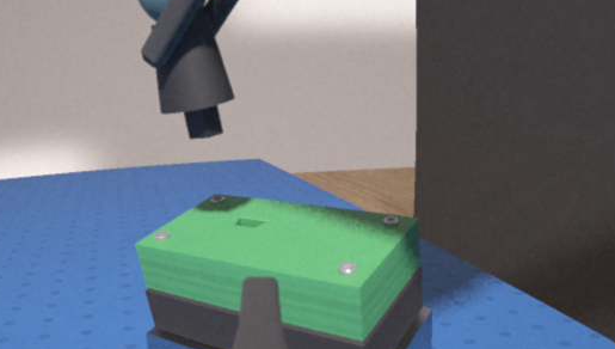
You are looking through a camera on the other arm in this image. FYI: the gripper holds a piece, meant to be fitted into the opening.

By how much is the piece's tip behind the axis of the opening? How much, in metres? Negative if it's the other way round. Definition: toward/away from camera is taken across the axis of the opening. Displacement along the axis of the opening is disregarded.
-0.0092

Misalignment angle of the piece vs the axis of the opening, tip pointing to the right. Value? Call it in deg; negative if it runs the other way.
2

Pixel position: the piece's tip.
(204, 136)

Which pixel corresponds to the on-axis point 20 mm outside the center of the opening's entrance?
(237, 152)

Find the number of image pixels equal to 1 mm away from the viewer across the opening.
1.5

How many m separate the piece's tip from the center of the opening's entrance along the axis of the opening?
0.0282 m

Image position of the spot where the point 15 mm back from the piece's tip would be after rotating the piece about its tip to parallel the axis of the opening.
(193, 76)

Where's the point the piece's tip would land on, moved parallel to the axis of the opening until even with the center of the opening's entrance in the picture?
(224, 240)

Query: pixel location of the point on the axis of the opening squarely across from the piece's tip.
(232, 122)

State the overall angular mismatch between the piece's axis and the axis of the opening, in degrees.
5
